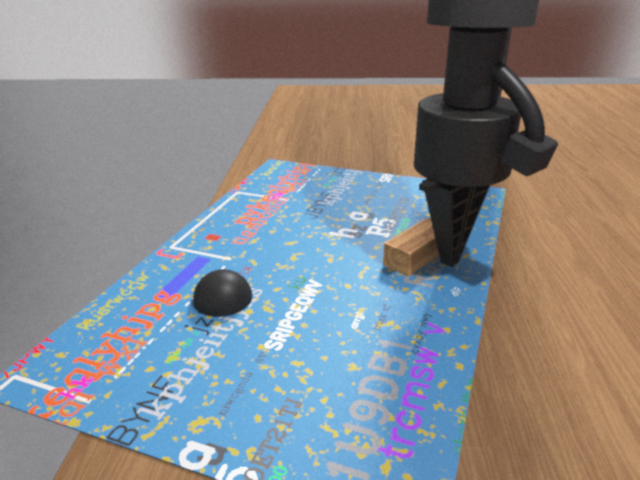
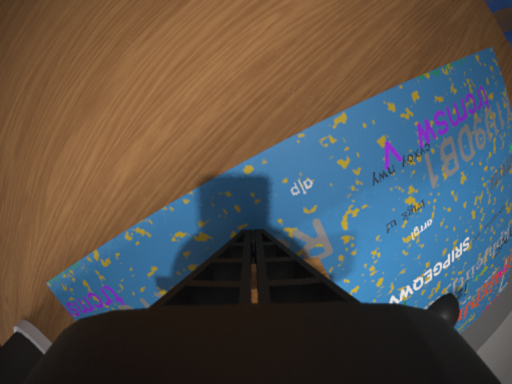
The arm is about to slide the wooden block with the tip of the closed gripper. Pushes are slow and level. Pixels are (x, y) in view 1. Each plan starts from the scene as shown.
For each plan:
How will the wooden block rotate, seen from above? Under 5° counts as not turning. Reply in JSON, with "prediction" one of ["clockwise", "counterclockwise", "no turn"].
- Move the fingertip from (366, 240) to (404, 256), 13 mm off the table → {"prediction": "counterclockwise"}
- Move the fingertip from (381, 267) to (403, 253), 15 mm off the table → {"prediction": "no turn"}
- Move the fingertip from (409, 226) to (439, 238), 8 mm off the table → {"prediction": "clockwise"}
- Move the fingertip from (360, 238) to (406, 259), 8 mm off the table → {"prediction": "counterclockwise"}
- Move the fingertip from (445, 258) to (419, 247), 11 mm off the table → {"prediction": "no turn"}
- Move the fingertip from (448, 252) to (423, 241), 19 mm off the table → {"prediction": "no turn"}
